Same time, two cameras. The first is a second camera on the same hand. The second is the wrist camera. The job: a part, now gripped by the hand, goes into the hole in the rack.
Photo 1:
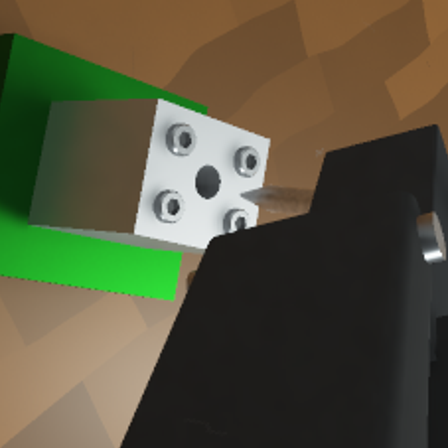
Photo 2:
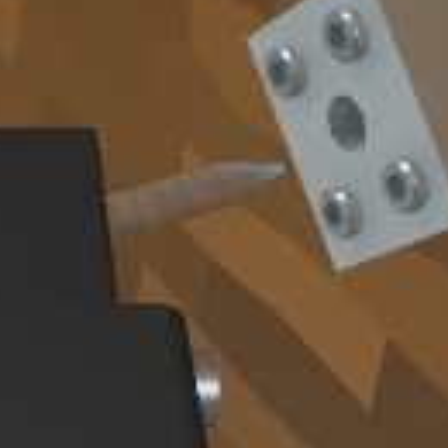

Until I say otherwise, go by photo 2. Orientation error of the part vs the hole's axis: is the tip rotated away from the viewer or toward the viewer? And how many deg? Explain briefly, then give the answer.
Tip at [282, 167]
10 mm back along its center line: [199, 192]
If it were straight, that would be at [198, 195]
The difference has a component of 2.3 px toward the viewer
At about 5.58 px/mm, that's 2.3 / 5.58 = 0.4 mm
Its back end leans asin(0.4 / 10) = 2° that way, so its tip points away from the viewer
Final answer: away, 2 deg

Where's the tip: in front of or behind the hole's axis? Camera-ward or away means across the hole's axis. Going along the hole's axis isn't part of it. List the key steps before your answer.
Photo 2: tip at [282, 167], hole at [346, 123]
Photo 1: tip at [240, 194], hole at [208, 182]
Let g be the gap along the axis, d the offset away from photo 2's camera, and s the offset downward in photo 2
s ≈ 2.2 mm
In photo 2 it looks 7.0 mm out along the axis: 0.8 g + 0.6 d = 7.0
In photo 1 it looks 1.9 mm across the axis (down is positive): -0.96 d - 0.28 s = 1.9
Solving: g = 10.7 mm, d = -2.6 mm
Final answer: in front

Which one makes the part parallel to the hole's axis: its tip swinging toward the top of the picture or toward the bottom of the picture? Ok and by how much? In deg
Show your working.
Tip at [282, 167]
10 mm back along its center line: [199, 192]
If it were straight, that would be at [198, 195]
The difference has a component of 2.5 px toward the top of the picture
At about 10.6 px/mm, that's 2.5 / 10.6 = 0.2 mm
Its back end leans asin(0.2 / 10) = 1° that way, so its tip points toward the bottom of the picture
Final answer: up, 1 deg
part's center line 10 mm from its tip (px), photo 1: [287, 200]
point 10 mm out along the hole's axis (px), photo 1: [250, 183]
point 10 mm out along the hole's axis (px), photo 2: [266, 149]
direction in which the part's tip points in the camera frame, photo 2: [0.86, -0.26, 0.43]
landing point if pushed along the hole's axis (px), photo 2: [368, 139]
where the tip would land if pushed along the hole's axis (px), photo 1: [195, 192]
